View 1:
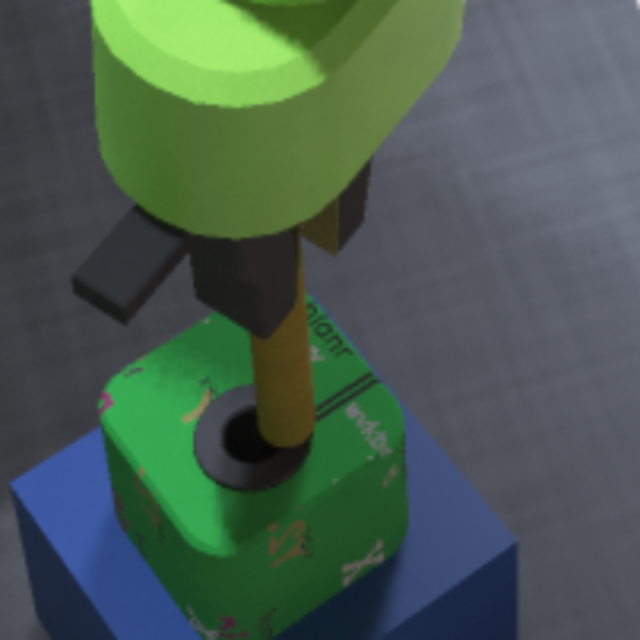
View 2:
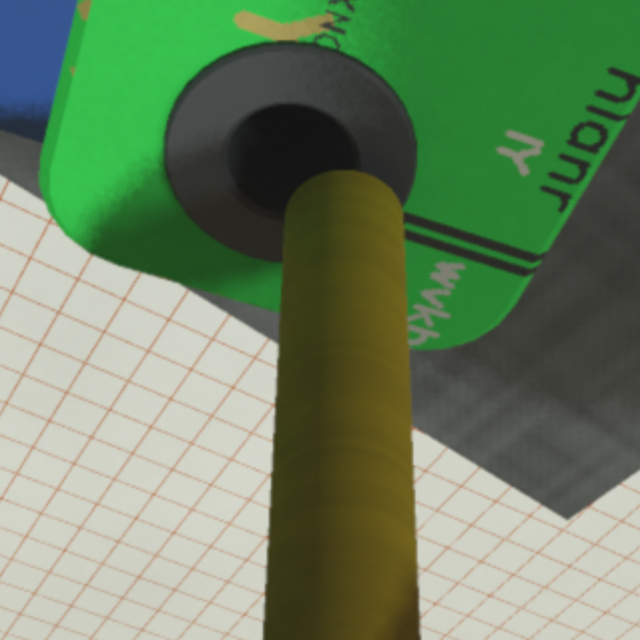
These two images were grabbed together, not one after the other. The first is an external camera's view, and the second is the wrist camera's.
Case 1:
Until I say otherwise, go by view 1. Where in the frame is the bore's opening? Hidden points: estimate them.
[252, 434]

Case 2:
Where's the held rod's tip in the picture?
[287, 421]

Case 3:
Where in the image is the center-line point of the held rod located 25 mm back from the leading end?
[280, 348]

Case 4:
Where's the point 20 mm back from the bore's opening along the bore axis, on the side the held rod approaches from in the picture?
[246, 377]

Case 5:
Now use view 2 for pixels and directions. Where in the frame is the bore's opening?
[290, 164]

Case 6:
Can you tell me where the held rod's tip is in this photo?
[344, 221]

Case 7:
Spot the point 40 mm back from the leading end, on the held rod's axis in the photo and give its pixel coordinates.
[342, 533]

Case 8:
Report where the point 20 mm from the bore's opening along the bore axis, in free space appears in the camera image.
[283, 300]

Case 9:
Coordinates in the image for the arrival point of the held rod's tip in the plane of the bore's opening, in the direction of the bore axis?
[344, 208]

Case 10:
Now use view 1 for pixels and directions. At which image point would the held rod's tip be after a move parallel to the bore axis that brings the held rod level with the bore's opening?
[287, 427]

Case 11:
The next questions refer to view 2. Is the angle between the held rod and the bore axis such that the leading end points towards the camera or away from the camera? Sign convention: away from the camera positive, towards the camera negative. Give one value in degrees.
0

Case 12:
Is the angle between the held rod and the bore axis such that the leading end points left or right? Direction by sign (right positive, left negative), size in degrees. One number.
0

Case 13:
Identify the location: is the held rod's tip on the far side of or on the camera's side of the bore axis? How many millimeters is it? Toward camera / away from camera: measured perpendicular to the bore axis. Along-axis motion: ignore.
far side, 4.8 mm

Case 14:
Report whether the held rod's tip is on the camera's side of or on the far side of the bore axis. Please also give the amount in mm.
far side, 4.8 mm

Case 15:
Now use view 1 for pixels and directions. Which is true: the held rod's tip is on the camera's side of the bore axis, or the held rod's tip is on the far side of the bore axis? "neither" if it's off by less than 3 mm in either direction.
neither

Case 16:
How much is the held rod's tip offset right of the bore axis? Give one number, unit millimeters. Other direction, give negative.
7.1

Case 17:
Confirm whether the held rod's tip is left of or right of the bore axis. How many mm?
right, 7.1 mm
